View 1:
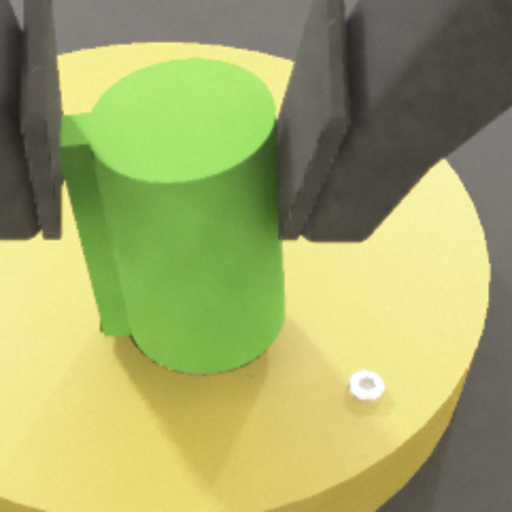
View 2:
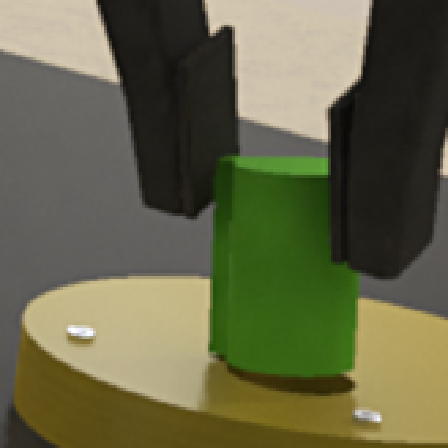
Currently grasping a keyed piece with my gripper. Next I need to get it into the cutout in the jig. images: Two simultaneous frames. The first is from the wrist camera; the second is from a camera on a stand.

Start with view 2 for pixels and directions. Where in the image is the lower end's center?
[290, 362]

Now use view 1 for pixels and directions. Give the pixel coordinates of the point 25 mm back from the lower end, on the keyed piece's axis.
[184, 151]

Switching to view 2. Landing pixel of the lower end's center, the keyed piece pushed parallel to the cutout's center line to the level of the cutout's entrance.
[288, 378]

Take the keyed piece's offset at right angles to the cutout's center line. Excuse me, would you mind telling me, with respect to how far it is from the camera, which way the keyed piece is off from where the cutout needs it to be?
Too near the camera

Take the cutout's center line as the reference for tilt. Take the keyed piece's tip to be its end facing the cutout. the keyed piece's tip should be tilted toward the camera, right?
no

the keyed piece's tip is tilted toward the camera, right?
yes

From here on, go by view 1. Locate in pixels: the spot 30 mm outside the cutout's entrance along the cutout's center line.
[207, 119]

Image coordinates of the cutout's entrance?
[202, 313]

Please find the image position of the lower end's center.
[206, 311]

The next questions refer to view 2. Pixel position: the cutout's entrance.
[290, 375]

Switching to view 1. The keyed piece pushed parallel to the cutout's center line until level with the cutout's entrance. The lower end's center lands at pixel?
[206, 325]

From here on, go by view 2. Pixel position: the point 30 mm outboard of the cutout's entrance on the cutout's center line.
[320, 179]

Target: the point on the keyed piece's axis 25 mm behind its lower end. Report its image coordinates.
[297, 195]

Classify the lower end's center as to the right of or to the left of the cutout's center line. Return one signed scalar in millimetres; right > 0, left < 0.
0

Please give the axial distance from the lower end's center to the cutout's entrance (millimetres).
2 mm

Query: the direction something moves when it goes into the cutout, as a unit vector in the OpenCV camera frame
[-0.10, 0.97, 0.21]

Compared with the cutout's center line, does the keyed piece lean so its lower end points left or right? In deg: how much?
Right, 6 deg

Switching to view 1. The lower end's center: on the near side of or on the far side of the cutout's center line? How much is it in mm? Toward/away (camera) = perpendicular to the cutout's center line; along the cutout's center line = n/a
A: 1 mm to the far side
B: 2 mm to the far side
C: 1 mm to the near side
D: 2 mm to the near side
D

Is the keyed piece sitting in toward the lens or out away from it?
in
